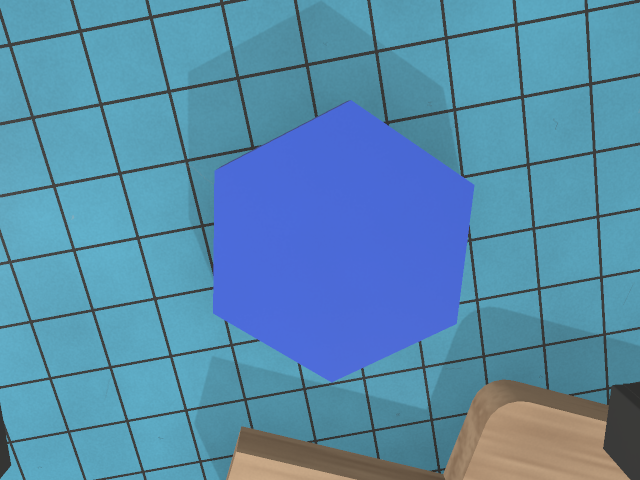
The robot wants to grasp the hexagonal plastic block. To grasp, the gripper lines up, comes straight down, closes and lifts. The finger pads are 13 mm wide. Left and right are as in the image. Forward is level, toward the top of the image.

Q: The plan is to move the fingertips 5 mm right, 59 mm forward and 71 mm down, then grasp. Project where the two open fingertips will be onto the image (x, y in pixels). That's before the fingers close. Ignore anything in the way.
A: [132, 99] and [513, 94]

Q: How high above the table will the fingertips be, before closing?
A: 6 mm

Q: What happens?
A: A finger catches its edge, and pushes it aside.

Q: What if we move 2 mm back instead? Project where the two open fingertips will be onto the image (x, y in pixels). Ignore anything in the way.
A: [10, 443] and [602, 426]

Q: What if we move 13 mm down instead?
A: [41, 395] and [571, 381]

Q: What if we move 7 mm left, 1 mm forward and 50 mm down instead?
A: [83, 320] and [482, 311]
